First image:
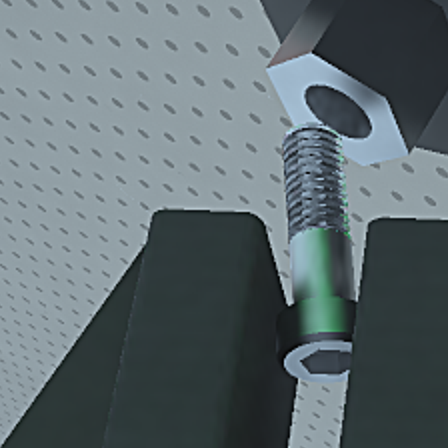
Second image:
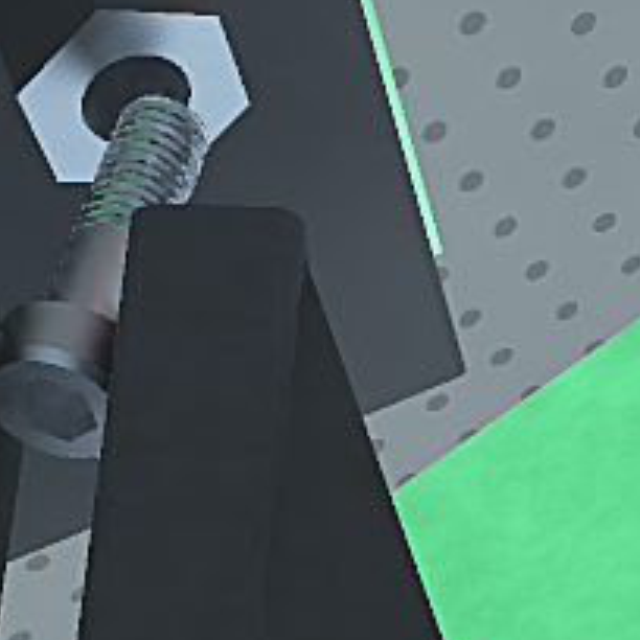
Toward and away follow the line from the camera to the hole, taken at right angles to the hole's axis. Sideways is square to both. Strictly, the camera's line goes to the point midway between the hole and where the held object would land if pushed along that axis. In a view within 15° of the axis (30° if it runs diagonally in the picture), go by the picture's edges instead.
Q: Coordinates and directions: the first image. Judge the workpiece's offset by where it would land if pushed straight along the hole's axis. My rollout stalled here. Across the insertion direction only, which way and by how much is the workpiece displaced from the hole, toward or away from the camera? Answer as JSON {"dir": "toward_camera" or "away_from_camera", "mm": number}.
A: {"dir": "away_from_camera", "mm": 1}

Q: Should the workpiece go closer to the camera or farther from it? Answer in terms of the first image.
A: Closer

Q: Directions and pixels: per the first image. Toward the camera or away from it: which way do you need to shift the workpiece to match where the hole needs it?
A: Toward

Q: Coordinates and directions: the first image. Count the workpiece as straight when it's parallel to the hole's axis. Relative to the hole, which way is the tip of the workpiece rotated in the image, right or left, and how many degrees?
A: Left, 28 degrees
